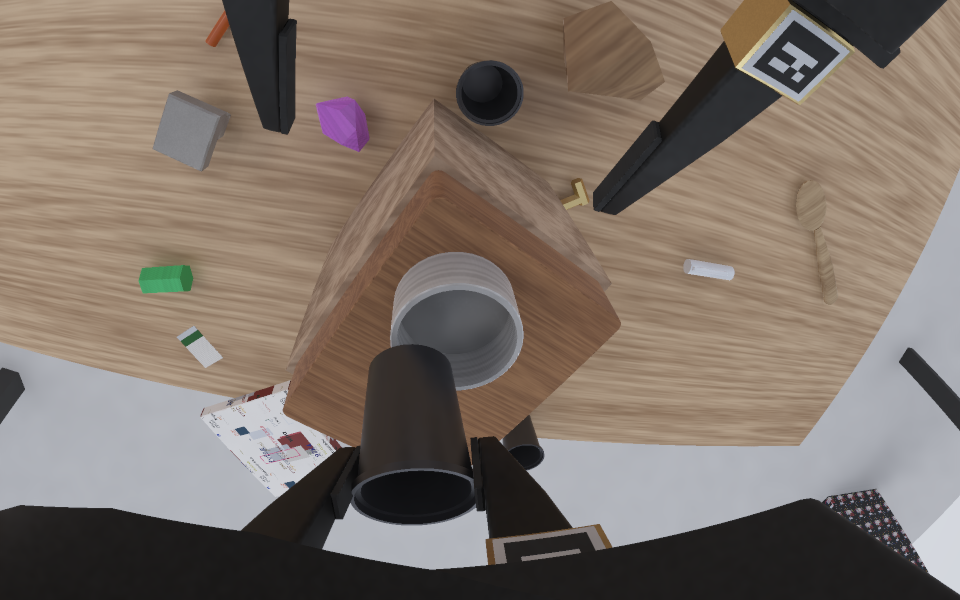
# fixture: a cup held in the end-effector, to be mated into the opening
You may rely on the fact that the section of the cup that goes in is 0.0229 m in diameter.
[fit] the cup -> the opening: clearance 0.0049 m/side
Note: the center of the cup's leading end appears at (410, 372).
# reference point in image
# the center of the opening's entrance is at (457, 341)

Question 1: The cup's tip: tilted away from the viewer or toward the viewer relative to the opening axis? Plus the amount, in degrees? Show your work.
If it were straight, the cup would be seen about 41° from end-on
It's seen about 50° from end-on
Its rear end leans 50 - 41 = 9° away from the viewer, so its tip points toward the viewer
Answer: 9° toward

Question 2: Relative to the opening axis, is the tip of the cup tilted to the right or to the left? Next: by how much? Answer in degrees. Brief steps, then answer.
Tip at (410, 372)
30 mm back along its center line: (414, 468)
If it were straight, that would be at (408, 457)
The difference has a component of 5.7 px to the right
At about 4.28 px/mm, that's 5.7 / 4.28 = 1.3 mm
Its rear end leans asin(1.3 / 30) = 2° that way, so its tip points to the left
Answer: 2° left

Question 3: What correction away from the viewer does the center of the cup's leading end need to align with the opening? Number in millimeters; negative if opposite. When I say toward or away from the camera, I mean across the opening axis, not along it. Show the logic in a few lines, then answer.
Tip at (410, 372), opening at (457, 341)
Gap along the axis ≈ 3.1 mm
Pushed straight in, it lands at (410, 365)
Its miss has a component of 22.8 px away from the viewer
Scale that way ≈ 2.86 px/mm
Offset = 22.8 / 2.86 = 8.0 mm
Answer: -8.0

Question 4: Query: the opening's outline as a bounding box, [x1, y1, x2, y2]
[396, 290, 517, 386]

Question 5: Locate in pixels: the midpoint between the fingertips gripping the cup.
(417, 452)

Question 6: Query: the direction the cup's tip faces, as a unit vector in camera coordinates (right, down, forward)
[-0.12, -0.66, 0.74]

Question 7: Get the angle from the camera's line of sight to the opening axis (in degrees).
37

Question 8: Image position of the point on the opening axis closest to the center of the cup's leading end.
(457, 348)
